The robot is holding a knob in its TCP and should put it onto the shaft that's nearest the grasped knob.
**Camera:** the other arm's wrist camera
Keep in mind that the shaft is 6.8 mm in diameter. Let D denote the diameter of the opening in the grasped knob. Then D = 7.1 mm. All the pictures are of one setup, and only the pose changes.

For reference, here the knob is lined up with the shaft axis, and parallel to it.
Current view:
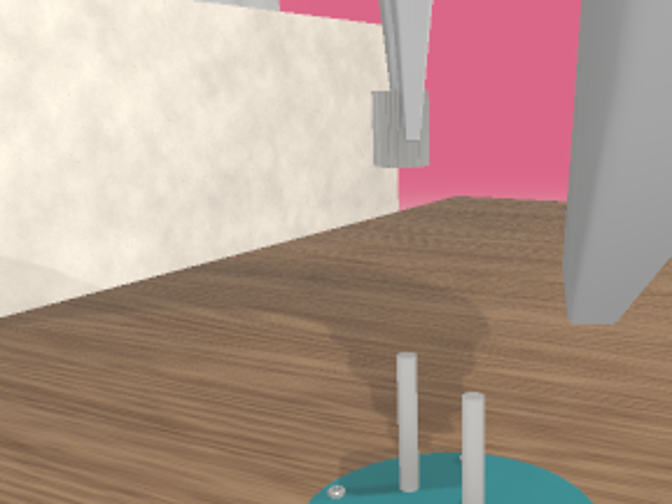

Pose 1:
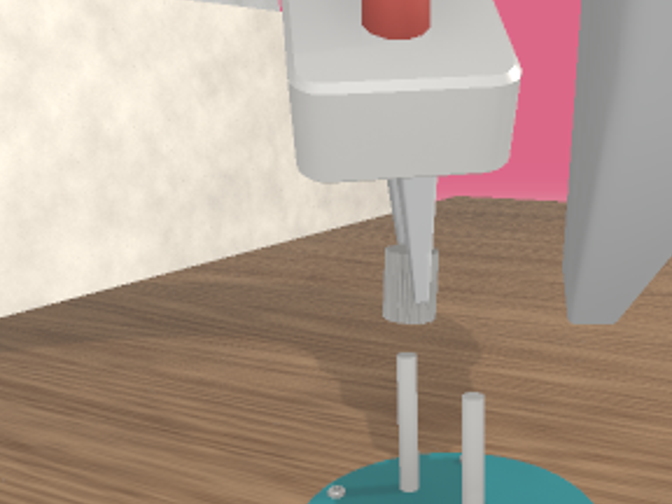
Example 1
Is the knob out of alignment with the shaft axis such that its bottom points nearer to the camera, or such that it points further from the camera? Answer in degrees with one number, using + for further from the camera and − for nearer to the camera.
1
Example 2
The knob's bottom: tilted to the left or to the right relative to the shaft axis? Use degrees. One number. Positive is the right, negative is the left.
-4
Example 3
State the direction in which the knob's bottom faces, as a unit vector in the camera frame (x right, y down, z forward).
[-0.06, 0.96, 0.28]

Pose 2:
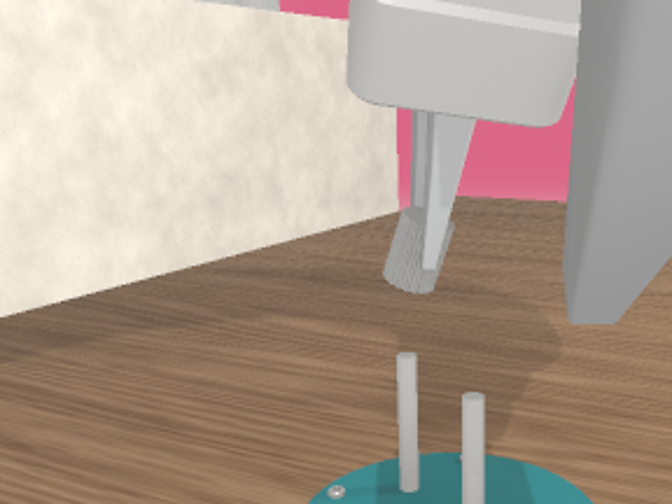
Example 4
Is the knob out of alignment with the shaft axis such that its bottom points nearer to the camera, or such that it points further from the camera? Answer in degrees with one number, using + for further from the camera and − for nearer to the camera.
11
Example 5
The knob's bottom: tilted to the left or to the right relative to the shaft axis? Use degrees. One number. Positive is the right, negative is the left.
-18
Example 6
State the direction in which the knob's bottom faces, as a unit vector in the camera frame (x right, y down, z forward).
[-0.30, 0.85, 0.42]

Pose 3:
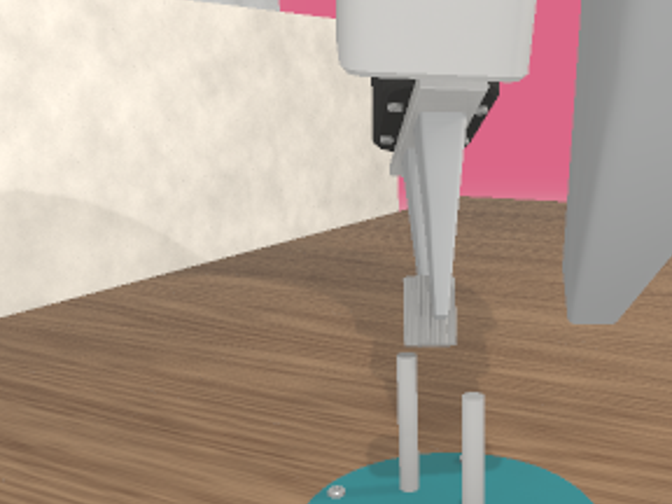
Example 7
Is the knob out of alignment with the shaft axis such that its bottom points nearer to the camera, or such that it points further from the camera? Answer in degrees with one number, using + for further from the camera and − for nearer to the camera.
-21
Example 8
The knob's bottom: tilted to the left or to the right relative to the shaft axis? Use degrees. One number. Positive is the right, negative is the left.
0
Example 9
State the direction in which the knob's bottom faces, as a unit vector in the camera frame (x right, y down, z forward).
[0.02, 1.00, -0.08]
